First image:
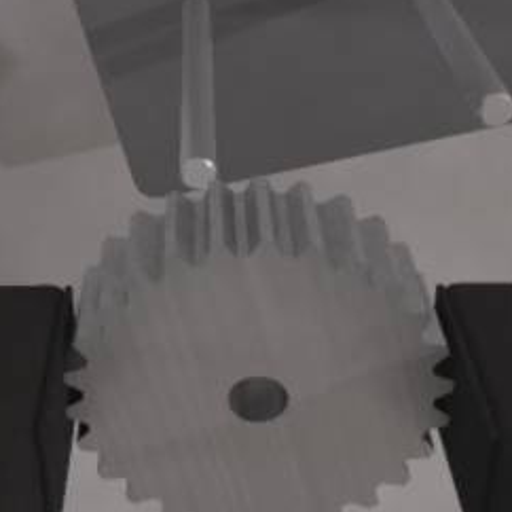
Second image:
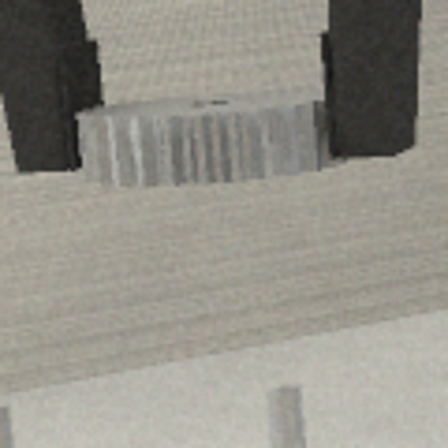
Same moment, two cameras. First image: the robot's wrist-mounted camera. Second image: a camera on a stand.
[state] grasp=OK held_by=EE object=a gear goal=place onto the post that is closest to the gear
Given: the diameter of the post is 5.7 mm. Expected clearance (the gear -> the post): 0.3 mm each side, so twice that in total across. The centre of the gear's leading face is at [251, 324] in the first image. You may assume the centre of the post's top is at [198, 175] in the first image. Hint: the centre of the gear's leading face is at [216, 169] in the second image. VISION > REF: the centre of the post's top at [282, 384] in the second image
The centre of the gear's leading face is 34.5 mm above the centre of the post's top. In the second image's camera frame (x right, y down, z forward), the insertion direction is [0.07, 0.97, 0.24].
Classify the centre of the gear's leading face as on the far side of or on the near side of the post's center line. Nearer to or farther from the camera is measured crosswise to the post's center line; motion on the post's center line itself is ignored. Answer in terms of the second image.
Near side
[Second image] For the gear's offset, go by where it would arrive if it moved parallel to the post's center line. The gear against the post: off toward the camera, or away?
toward the camera
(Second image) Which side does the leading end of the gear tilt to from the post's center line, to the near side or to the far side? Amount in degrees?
0 deg
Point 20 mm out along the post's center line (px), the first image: [199, 269]
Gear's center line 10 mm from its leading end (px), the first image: [258, 399]
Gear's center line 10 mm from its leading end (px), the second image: [210, 103]
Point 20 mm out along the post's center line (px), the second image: [271, 257]
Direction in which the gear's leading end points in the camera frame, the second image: [0.07, 0.97, 0.24]
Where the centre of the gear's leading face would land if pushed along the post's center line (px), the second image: [236, 391]
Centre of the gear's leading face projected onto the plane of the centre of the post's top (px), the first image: [237, 146]
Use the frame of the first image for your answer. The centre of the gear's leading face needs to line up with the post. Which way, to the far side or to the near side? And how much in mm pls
Far side, 4.9 mm
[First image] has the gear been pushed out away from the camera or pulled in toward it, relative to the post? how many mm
pulled in toward the camera, 4.9 mm
